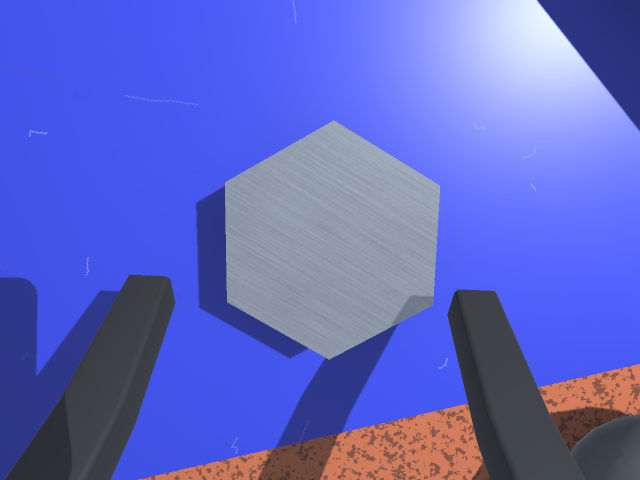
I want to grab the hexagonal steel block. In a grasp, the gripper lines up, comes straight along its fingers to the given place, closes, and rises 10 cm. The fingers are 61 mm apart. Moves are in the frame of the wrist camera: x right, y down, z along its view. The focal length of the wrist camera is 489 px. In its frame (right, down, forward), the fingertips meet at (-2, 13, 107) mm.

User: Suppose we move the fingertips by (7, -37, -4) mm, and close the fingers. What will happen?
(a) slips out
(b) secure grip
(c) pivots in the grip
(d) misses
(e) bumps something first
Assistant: d

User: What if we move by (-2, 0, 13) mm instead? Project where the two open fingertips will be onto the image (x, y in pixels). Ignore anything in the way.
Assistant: (182, 285) and (429, 296)

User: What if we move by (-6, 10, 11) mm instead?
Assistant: (160, 327) and (412, 338)
